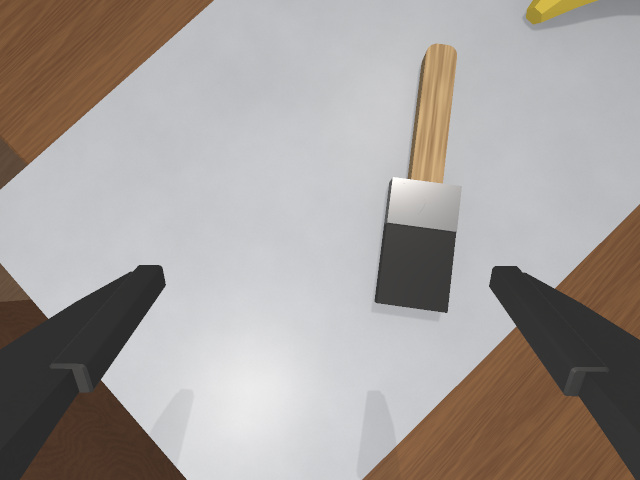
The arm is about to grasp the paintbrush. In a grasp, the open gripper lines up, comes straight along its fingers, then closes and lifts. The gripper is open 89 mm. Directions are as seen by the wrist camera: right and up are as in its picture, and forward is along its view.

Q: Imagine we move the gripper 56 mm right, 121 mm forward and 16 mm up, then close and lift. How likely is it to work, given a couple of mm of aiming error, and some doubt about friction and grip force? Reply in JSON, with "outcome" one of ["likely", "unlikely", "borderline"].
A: {"outcome": "likely"}

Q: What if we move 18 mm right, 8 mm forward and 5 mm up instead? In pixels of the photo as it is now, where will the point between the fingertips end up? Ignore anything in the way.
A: [386, 255]

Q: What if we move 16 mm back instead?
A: [327, 281]

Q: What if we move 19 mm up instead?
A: [326, 206]

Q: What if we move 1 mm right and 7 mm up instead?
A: [329, 251]
